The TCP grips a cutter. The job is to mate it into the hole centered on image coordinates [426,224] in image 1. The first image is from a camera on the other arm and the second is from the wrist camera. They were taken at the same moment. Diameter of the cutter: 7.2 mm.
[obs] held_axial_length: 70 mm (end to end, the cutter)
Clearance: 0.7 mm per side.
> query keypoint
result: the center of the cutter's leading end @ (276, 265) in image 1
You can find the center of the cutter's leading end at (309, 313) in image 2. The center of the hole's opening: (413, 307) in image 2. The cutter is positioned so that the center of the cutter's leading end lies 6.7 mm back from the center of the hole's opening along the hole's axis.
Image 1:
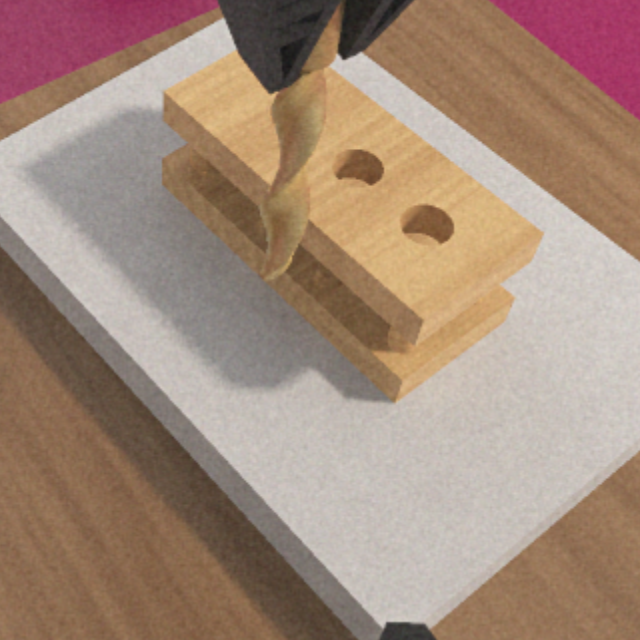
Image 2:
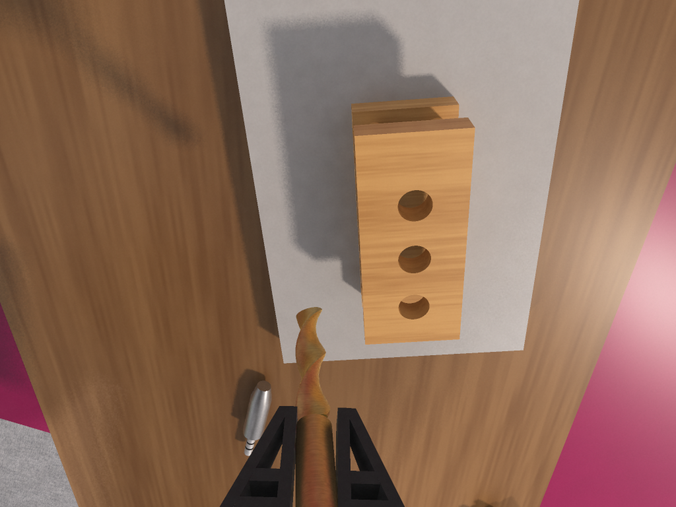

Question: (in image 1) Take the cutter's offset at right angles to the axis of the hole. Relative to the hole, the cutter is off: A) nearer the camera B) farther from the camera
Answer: A

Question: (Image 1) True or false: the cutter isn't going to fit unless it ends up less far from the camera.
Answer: False

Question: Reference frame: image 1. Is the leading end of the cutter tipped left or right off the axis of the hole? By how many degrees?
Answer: Right, 1°

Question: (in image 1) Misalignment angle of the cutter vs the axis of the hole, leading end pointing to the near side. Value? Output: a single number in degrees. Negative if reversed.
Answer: 5

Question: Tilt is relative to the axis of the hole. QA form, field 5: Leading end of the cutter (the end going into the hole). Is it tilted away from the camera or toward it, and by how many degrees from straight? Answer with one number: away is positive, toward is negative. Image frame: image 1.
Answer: -5°
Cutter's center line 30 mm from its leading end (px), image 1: (298, 110)
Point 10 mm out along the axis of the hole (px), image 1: (439, 183)
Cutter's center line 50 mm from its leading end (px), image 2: (315, 473)
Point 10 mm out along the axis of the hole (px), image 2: (419, 331)
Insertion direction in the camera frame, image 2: [0.00, -0.54, 0.84]
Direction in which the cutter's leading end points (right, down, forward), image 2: [-0.06, -0.48, 0.88]
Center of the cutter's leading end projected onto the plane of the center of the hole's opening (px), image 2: (309, 297)
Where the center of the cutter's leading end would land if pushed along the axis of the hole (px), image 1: (272, 292)
